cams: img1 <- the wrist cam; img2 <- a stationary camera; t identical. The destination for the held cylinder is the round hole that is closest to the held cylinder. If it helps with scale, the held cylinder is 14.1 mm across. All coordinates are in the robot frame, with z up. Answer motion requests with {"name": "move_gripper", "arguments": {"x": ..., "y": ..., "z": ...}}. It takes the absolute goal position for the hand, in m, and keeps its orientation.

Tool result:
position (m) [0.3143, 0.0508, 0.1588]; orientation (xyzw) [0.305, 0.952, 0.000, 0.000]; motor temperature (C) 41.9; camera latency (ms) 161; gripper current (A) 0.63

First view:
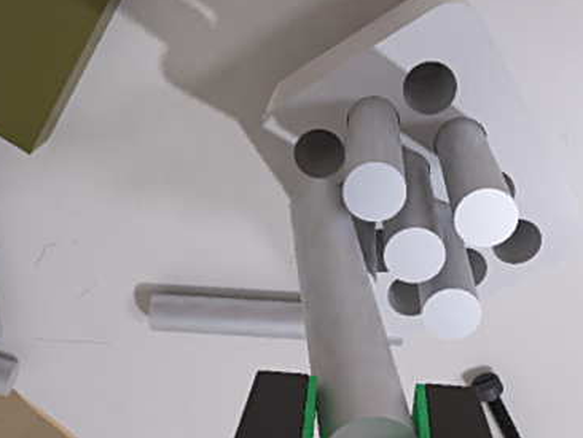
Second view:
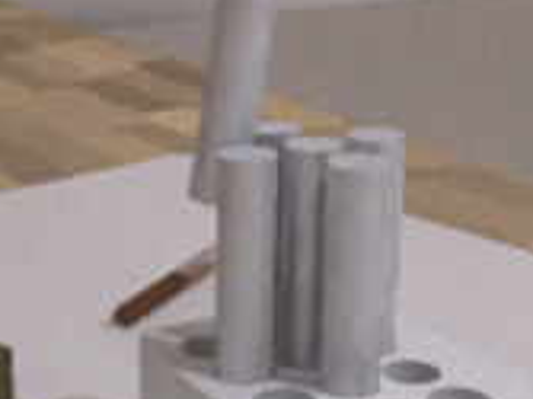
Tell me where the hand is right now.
[0.3143, 0.0508, 0.1588]

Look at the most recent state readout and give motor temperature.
41.9 C
